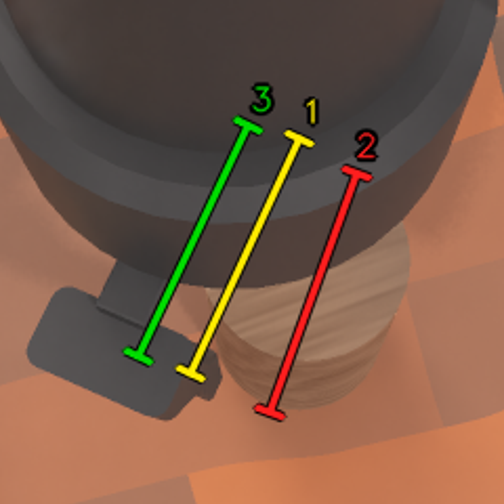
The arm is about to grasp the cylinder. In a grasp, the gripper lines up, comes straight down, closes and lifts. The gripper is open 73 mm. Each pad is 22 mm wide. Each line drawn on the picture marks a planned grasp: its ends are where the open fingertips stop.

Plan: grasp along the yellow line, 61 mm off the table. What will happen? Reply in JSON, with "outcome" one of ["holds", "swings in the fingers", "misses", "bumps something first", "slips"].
{"outcome": "holds"}
